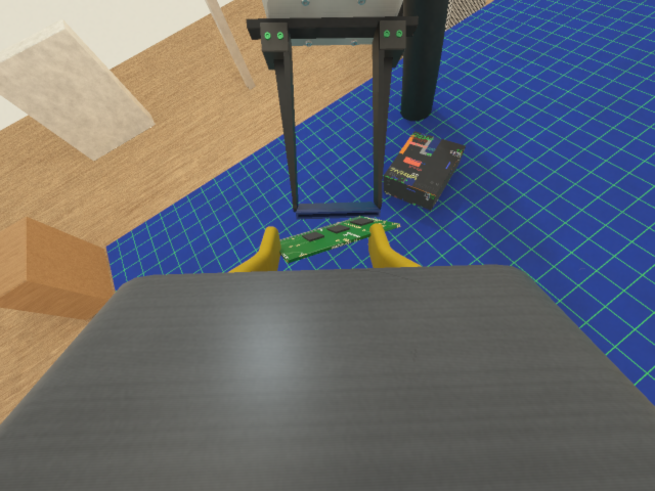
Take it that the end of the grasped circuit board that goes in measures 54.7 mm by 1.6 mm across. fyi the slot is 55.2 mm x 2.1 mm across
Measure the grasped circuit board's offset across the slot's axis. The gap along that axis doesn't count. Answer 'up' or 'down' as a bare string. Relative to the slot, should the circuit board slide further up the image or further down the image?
up
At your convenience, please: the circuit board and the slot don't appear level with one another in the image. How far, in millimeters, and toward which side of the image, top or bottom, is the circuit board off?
Toward the bottom, 1 mm
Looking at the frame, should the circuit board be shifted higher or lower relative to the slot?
Higher
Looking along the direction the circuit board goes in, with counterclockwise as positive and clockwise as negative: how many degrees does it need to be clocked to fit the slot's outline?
-9.7°
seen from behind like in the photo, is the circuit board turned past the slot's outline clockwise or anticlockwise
anticlockwise
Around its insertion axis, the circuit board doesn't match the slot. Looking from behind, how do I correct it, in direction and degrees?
Clockwise by 9.7°
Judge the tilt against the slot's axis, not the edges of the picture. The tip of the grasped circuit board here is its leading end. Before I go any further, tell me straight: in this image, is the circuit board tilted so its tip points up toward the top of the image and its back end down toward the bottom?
No
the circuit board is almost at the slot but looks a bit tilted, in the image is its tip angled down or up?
its tip is angled down.
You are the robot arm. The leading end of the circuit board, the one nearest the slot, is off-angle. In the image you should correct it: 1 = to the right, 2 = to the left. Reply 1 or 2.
1
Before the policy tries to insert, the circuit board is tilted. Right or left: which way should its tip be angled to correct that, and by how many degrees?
Right, 19.6 degrees
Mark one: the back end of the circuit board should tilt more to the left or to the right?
left
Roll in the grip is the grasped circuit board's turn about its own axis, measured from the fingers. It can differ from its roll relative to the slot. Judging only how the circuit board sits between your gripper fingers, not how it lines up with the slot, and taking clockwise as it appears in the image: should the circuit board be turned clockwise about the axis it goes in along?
Yes
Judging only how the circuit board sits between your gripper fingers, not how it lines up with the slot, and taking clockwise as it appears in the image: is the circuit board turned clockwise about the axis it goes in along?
No
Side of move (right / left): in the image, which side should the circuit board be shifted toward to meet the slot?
Right
